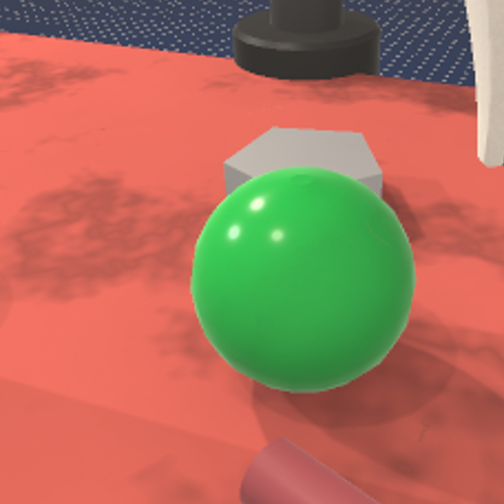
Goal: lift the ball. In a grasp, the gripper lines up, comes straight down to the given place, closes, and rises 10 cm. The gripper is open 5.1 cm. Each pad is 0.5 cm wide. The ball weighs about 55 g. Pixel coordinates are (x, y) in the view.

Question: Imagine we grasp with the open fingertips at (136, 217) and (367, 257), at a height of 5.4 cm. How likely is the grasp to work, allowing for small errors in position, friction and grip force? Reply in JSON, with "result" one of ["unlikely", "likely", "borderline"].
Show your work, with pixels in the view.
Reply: Way in: clear.
Between the pads: nothing. They close 0.9 cm short of it.
Answer: {"result": "unlikely"}
